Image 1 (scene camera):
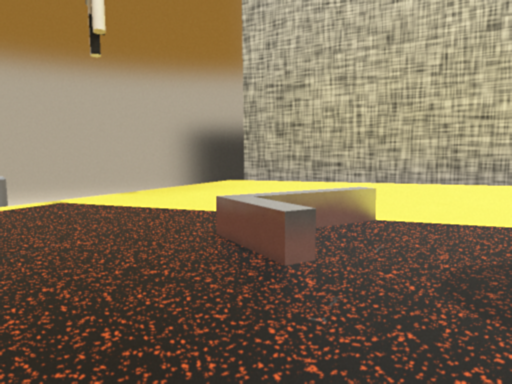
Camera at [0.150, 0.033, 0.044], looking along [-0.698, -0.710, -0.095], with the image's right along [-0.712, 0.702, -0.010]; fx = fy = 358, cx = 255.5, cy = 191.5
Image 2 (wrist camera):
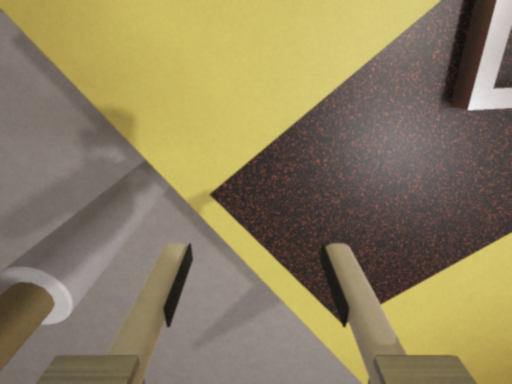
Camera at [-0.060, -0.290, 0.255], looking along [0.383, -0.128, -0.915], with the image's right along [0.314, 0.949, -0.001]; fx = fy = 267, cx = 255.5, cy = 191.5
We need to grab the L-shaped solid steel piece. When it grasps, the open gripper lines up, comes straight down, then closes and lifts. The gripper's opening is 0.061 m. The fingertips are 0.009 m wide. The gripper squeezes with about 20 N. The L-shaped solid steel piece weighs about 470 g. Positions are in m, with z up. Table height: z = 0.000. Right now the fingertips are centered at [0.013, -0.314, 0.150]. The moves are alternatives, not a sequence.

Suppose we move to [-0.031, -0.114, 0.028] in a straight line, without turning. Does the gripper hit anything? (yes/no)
no

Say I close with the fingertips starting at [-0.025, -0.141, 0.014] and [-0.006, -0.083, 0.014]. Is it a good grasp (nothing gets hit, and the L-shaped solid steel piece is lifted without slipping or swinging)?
Yes.

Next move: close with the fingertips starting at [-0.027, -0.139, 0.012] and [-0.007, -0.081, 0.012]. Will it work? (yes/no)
yes

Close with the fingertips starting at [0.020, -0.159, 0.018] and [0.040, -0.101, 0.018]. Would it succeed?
No.

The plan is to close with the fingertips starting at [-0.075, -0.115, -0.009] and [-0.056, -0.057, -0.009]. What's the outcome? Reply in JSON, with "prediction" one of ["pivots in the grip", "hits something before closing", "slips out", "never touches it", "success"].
{"prediction": "hits something before closing"}
